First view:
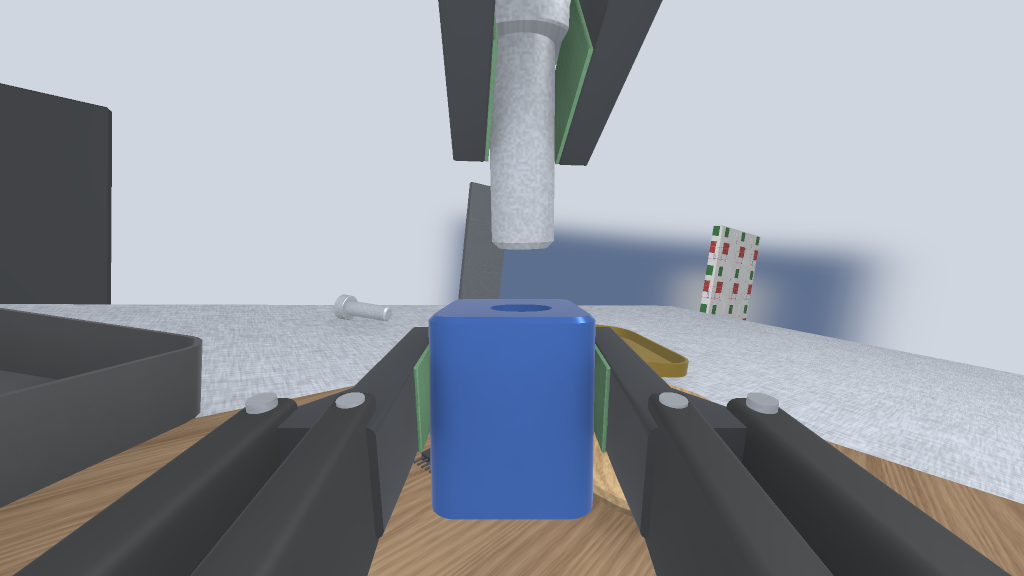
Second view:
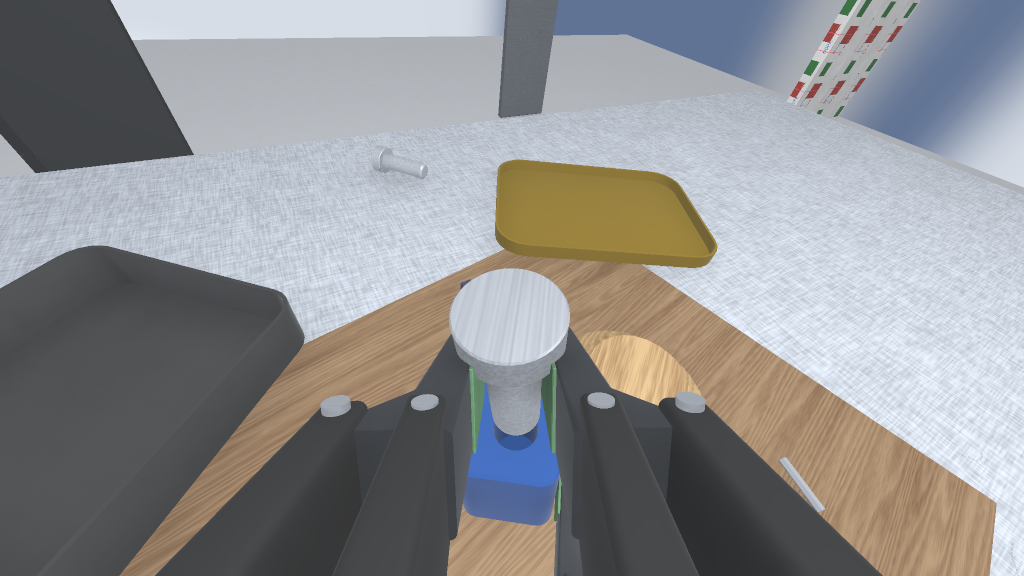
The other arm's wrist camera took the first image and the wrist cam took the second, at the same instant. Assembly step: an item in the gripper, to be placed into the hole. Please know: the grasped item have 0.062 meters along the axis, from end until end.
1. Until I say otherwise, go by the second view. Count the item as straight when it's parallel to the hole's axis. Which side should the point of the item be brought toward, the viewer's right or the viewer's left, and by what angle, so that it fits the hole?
The viewer's left, 1.6°
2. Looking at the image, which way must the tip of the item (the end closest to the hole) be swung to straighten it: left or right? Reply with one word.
left
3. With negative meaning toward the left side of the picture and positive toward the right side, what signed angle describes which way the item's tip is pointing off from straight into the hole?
+1.6°
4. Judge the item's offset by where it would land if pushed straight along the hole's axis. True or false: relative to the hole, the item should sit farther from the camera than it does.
True
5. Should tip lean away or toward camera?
toward
